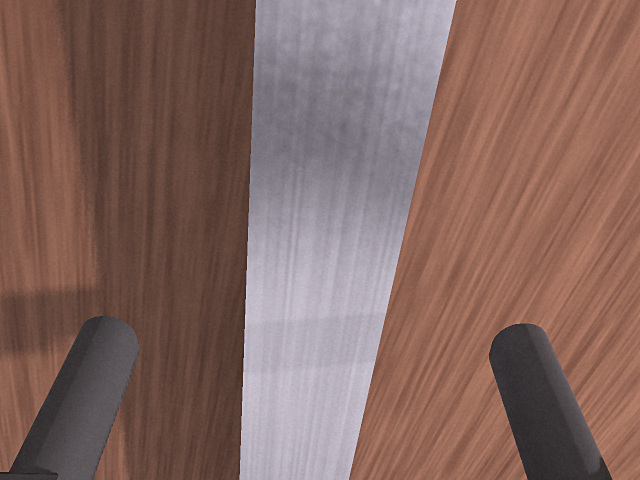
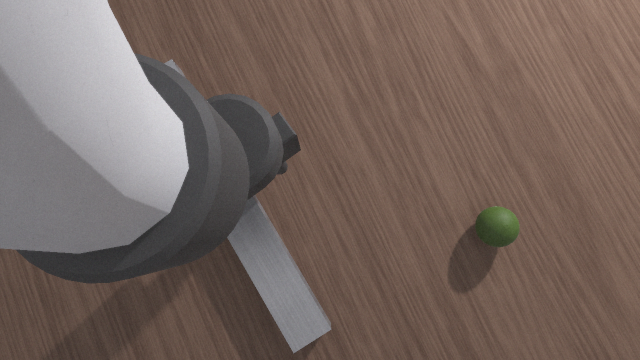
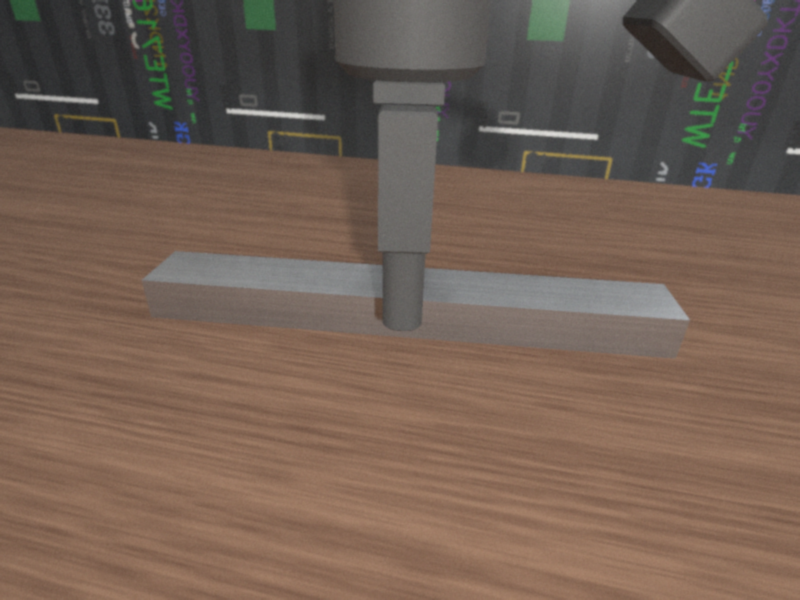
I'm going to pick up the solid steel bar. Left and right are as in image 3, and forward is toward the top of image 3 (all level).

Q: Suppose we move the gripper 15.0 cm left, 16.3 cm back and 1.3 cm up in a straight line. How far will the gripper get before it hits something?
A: All the way
